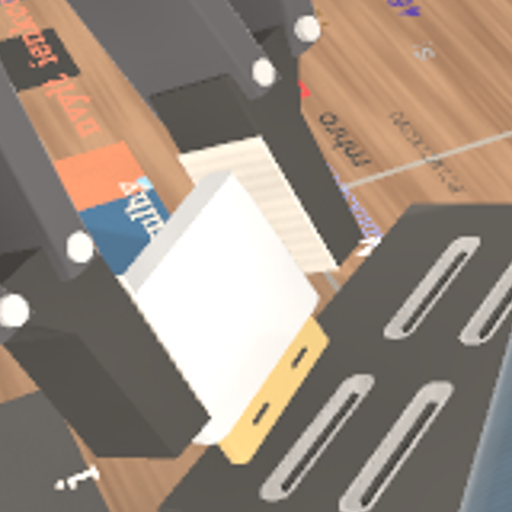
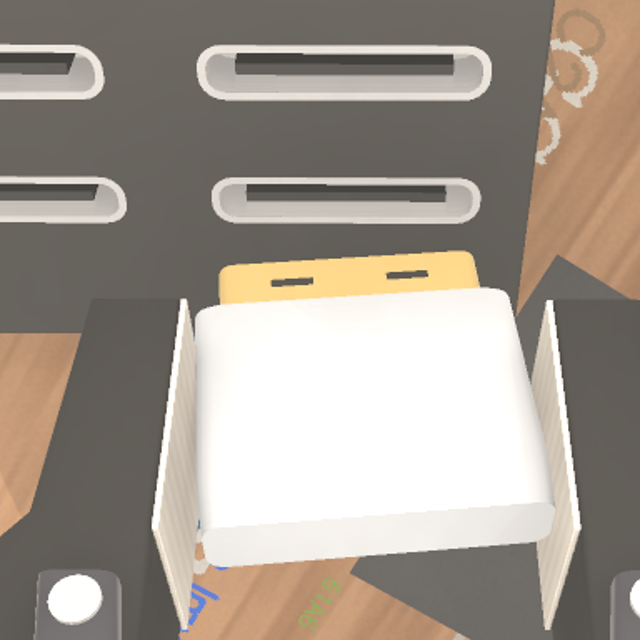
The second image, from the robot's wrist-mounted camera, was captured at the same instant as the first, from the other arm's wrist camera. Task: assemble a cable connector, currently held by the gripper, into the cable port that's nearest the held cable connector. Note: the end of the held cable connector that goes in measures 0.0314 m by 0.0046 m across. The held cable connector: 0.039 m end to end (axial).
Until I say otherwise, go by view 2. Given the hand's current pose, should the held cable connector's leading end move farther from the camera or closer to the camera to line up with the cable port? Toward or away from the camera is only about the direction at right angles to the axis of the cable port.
closer

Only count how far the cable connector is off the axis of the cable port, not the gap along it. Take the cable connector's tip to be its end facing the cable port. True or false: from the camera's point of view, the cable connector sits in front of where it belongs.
False

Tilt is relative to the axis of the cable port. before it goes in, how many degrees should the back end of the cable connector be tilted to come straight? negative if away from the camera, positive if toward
+5.4°

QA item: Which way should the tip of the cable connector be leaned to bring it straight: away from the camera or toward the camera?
The tip should be leaned 5.4° away from the camera.
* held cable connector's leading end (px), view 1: (281, 399)
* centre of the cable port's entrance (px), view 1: (318, 434)
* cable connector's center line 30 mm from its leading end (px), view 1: (193, 278)
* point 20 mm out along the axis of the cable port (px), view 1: (276, 349)
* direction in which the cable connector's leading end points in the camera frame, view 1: [0.50, 0.74, 0.46]
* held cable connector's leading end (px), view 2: (347, 270)
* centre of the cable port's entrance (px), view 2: (346, 200)
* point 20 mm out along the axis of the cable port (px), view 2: (343, 303)
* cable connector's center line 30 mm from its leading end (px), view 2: (371, 464)
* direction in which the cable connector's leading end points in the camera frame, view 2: [-0.10, -0.78, 0.62]
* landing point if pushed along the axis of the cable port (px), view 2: (348, 230)
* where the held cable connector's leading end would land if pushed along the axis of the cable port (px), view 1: (298, 432)
